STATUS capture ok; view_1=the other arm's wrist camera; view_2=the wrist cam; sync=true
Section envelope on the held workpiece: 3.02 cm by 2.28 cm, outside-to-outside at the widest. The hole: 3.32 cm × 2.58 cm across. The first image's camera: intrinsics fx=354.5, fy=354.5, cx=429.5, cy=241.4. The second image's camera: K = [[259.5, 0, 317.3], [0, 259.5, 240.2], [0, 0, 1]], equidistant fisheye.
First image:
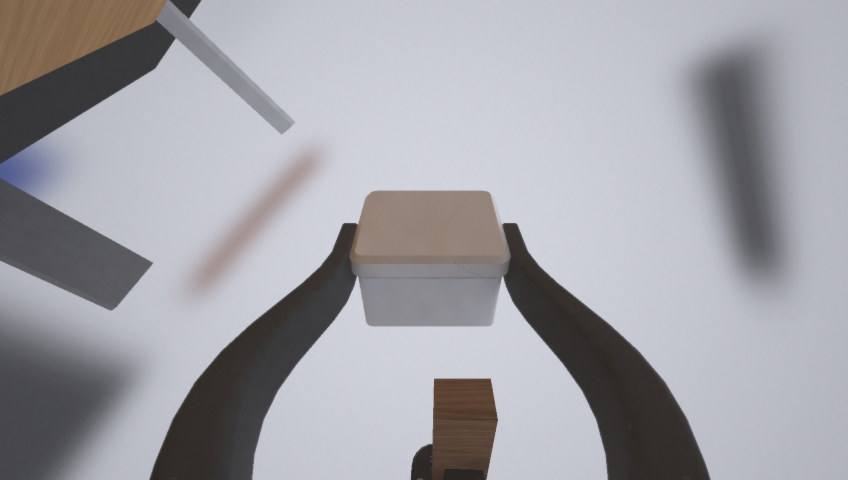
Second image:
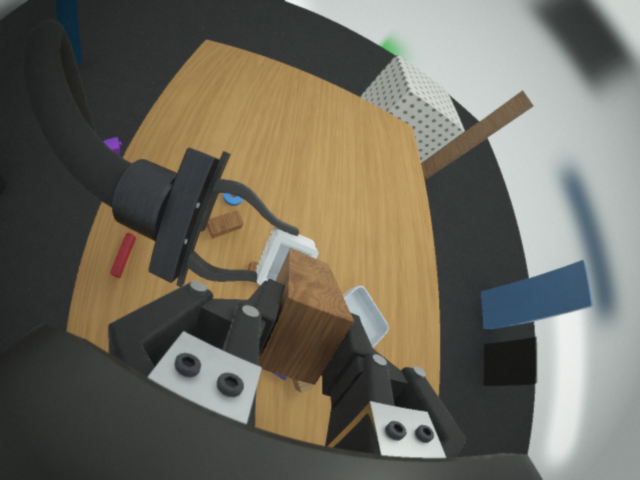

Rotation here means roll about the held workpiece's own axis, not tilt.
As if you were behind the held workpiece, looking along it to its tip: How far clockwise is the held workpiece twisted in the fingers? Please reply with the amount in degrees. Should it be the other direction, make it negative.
0
